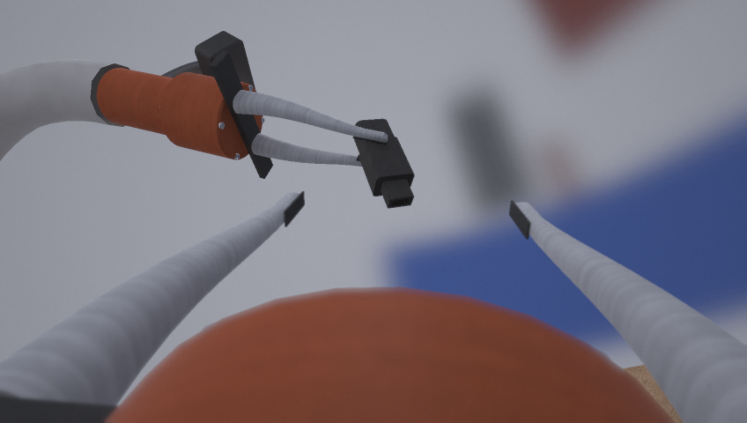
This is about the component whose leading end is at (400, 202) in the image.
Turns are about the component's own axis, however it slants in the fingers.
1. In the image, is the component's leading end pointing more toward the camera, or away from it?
toward
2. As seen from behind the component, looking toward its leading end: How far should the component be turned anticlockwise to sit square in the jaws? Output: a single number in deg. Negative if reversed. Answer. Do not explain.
-13
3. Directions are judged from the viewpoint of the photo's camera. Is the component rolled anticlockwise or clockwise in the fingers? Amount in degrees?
13 degrees clockwise
